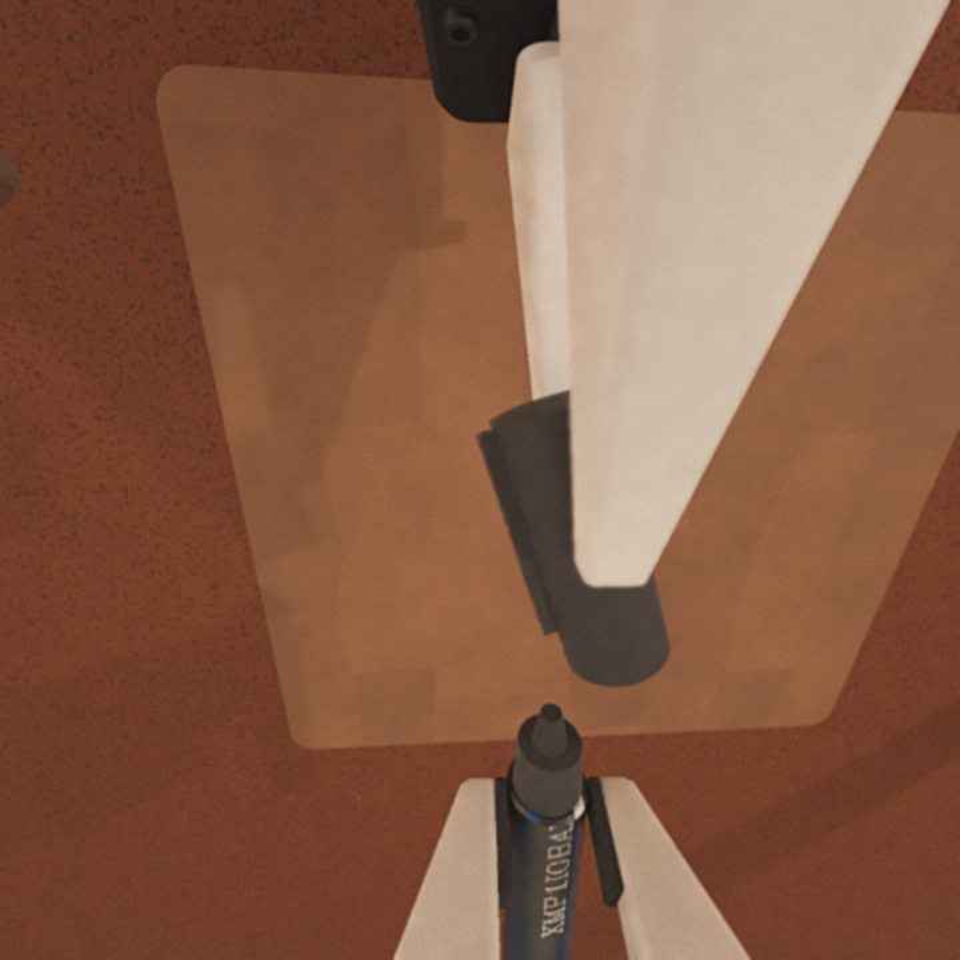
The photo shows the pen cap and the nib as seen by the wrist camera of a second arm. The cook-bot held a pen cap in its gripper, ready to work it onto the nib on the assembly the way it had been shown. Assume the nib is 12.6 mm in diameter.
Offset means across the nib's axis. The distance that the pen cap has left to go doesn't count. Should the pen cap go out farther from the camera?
No

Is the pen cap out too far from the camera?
Yes

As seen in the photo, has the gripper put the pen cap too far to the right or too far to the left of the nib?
It has put it too far to the right.

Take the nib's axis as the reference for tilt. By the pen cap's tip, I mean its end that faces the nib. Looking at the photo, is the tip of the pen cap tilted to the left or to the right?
To the right.

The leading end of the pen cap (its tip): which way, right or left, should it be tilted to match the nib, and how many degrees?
Left, 17.7°

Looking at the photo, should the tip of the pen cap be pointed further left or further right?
It should be pointed further left.
